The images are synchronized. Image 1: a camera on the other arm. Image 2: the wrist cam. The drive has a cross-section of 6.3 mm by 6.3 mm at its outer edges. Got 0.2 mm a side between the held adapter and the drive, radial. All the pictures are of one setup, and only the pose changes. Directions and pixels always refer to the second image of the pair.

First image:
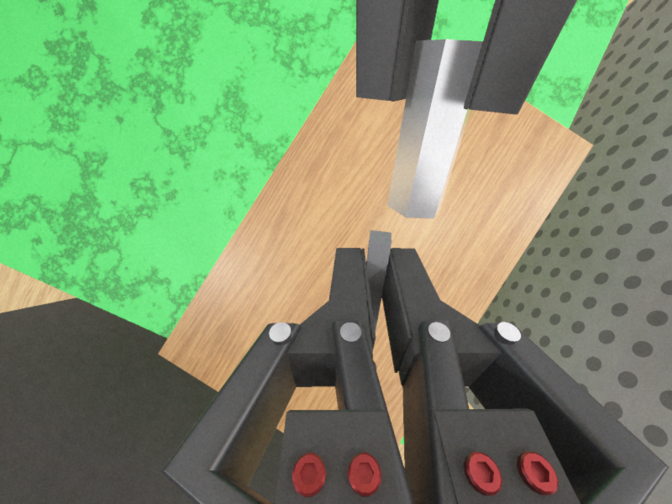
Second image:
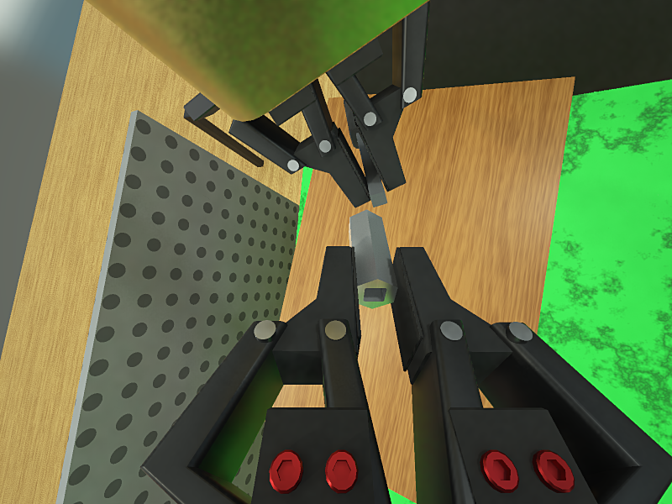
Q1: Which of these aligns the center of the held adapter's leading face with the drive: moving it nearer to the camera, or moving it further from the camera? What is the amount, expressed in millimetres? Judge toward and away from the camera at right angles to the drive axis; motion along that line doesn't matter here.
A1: Nearer, 4.6 mm

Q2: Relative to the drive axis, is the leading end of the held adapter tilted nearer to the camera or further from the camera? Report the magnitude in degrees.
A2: Further, 3 degrees
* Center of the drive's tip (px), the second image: x=378, y=199
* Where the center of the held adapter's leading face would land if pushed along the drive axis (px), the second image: x=362, y=212

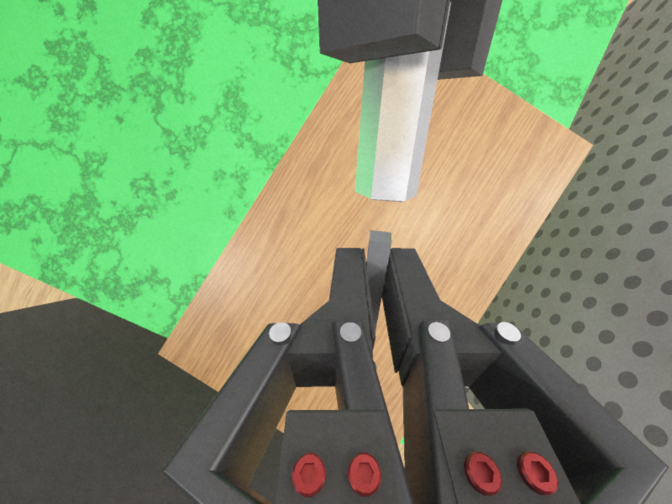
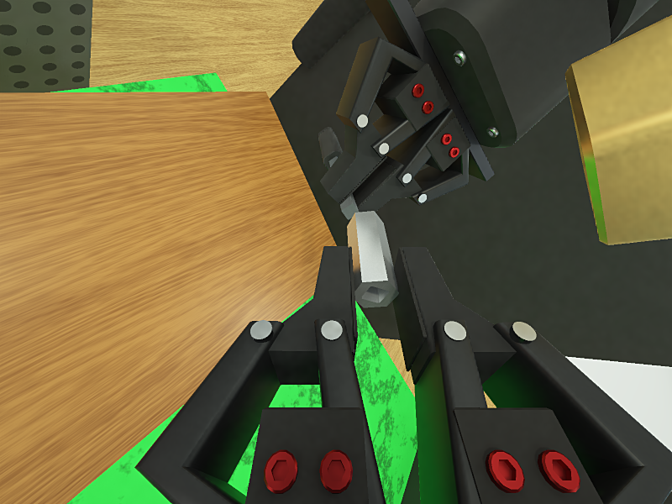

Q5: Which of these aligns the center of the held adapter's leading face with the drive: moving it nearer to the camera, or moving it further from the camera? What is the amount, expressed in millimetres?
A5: Further, 0.5 mm

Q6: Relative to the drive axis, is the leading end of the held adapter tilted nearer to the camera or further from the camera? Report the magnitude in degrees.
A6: Nearer, 3 degrees
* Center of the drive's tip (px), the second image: x=350, y=211
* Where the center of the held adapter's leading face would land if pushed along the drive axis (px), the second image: x=359, y=207
